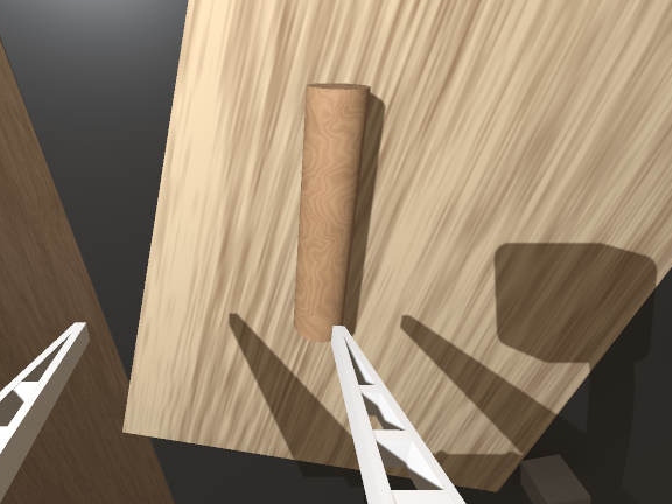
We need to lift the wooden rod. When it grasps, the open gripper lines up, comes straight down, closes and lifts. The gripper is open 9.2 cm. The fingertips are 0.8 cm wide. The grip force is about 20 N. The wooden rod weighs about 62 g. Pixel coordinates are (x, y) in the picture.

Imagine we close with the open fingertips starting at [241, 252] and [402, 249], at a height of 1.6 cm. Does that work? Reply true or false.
true
